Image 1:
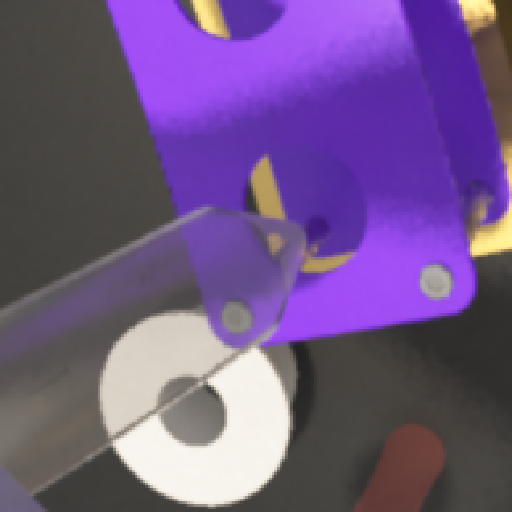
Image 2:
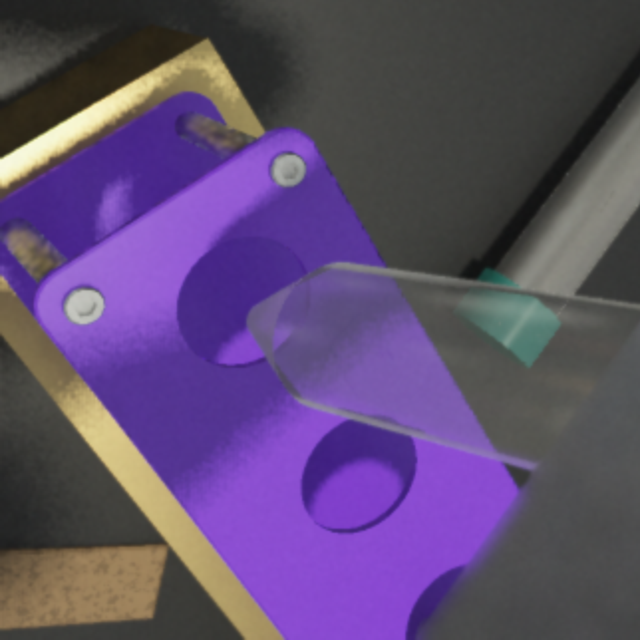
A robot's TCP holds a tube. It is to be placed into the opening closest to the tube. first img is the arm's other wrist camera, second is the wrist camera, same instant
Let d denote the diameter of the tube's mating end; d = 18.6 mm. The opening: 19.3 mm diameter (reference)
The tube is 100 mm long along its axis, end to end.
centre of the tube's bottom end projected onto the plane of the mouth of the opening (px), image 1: [311, 216]
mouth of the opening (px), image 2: [246, 302]
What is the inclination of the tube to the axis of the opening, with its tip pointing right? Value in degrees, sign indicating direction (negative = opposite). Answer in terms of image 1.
+13
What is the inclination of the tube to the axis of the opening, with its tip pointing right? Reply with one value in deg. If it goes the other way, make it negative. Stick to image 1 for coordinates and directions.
+13
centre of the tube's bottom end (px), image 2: [262, 319]
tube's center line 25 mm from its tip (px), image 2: [378, 344]
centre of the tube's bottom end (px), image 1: [292, 237]
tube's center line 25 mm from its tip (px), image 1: [187, 301]
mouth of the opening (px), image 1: [303, 211]
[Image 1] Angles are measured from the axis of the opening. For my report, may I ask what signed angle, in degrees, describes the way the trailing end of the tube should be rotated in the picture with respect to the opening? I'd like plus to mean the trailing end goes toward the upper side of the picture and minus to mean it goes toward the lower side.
+6°
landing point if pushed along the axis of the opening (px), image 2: [236, 301]
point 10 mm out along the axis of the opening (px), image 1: [284, 231]
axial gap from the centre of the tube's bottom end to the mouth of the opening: 10.1 mm
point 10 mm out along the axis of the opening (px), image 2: [271, 321]
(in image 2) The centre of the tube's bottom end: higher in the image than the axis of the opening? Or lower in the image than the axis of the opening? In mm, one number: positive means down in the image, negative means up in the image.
-0.5
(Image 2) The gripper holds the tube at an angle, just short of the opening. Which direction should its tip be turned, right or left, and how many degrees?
Right, 14 degrees
